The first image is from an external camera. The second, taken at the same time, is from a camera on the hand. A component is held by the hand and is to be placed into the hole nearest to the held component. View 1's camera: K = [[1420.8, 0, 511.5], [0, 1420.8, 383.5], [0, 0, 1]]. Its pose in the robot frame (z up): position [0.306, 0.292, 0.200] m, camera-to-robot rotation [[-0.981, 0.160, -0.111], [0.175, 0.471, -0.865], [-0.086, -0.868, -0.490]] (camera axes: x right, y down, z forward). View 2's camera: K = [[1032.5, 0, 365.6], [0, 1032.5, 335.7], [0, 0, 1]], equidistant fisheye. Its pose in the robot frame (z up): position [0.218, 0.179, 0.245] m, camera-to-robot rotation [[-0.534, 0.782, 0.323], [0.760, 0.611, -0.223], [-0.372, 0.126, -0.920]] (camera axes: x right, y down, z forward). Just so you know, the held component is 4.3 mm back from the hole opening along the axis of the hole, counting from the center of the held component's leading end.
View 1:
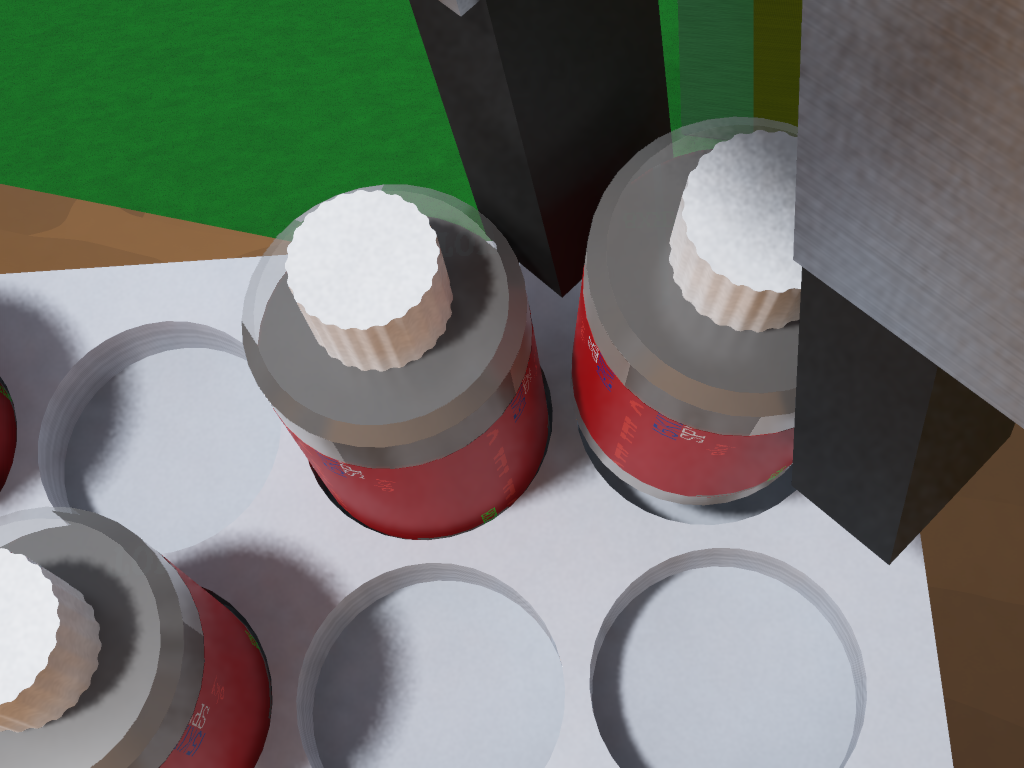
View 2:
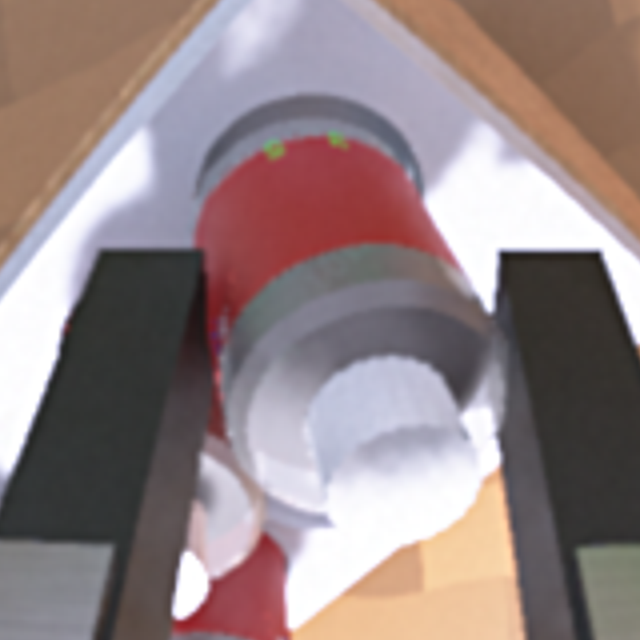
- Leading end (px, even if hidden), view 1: (693, 386)
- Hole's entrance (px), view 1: (702, 401)
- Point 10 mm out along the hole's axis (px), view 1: (705, 375)
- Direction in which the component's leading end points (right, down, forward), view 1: [0.00, 0.28, 0.96]
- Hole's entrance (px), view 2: (309, 200)
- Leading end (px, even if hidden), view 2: (301, 216)
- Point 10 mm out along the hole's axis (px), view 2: (313, 231)
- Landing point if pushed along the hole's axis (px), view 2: (300, 203)
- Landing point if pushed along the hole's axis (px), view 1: (692, 397)

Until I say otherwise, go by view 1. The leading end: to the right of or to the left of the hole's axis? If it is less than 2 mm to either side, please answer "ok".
ok

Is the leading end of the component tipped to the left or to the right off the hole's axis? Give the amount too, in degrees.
6° left

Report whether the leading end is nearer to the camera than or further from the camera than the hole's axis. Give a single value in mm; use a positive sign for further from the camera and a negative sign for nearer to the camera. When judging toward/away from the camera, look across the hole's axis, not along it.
0.5

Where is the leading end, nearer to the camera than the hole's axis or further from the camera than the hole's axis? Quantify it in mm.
0.5 mm further

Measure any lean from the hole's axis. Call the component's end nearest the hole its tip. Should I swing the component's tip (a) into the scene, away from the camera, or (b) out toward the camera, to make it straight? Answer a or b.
b

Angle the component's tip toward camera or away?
toward

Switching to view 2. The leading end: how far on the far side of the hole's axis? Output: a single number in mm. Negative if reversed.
0.4
